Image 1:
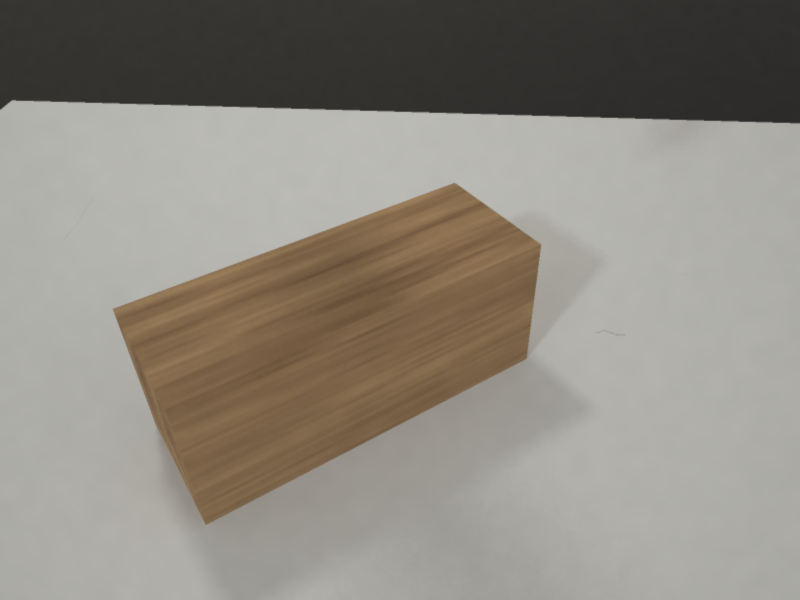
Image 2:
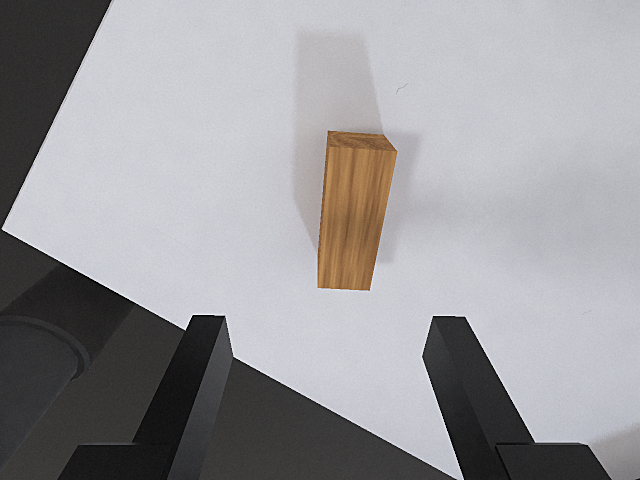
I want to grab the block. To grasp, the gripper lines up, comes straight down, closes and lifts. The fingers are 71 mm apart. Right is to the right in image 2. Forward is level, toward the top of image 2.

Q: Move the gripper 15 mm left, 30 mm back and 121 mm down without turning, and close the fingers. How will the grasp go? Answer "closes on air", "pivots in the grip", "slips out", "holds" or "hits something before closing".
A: hits something before closing
